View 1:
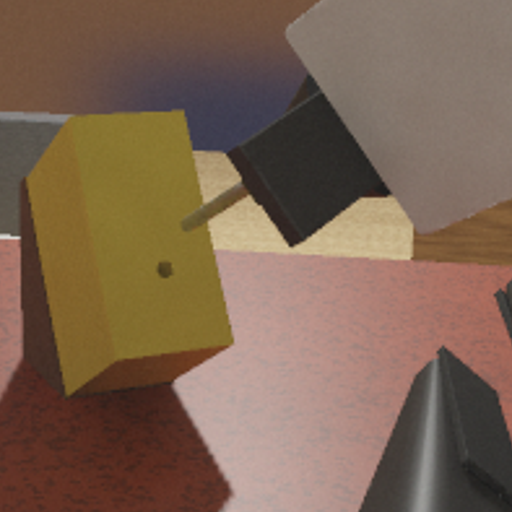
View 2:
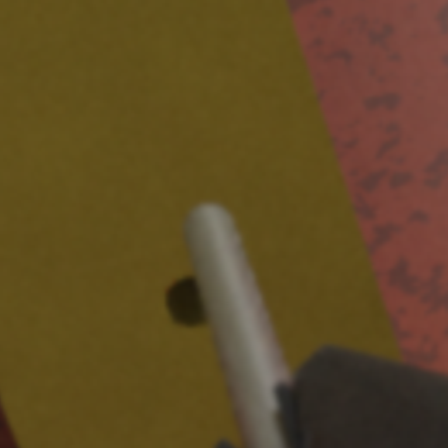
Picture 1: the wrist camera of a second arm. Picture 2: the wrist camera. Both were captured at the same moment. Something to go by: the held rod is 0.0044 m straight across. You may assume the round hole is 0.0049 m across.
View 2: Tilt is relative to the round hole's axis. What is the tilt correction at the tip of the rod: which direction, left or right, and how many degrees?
Right, 3°

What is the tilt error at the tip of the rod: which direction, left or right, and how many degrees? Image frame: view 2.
Left, 3°

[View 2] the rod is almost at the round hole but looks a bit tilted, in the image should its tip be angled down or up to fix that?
its tip should be angled down.

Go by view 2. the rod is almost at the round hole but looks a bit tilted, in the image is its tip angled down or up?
its tip is angled up.

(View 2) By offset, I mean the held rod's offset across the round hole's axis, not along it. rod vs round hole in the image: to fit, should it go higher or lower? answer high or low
low

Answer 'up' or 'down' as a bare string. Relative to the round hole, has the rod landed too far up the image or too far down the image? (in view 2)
up
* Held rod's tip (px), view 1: (186, 225)
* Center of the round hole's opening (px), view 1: (165, 269)
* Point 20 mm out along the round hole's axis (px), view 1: (190, 248)
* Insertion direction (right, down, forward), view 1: [-0.47, 0.26, 0.85]
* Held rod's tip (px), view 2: (207, 227)
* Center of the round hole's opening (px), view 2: (191, 302)
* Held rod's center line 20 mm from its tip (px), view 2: (232, 302)
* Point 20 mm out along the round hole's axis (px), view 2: (198, 368)
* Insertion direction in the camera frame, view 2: [0.06, -0.33, 0.94]
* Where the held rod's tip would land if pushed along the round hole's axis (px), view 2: (203, 196)
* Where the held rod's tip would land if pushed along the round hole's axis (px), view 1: (172, 238)

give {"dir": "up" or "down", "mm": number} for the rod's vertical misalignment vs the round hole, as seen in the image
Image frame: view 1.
{"dir": "up", "mm": 10.0}
